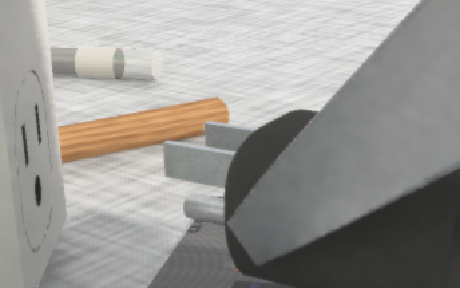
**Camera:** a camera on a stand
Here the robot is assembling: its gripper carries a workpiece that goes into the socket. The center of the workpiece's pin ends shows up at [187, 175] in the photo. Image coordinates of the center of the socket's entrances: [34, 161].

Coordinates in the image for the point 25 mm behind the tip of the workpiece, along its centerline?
[307, 198]
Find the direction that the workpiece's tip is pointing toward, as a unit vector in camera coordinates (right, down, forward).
[-0.81, -0.20, 0.55]
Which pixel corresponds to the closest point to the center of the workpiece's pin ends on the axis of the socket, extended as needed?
[187, 156]
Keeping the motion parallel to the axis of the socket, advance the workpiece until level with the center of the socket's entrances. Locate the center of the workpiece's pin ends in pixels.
[34, 179]
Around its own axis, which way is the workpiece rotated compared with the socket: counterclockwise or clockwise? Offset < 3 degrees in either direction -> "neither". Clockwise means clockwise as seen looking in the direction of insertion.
neither
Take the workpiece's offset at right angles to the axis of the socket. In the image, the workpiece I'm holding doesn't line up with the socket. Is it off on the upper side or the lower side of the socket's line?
lower
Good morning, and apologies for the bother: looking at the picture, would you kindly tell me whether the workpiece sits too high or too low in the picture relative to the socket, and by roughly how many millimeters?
Too low, by 3 mm
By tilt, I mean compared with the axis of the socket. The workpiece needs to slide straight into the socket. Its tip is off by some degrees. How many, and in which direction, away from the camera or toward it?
30 degrees, away from the camera.
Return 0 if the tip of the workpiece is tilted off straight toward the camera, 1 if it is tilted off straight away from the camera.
1
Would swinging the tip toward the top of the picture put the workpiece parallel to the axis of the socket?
no
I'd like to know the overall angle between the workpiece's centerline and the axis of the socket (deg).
32
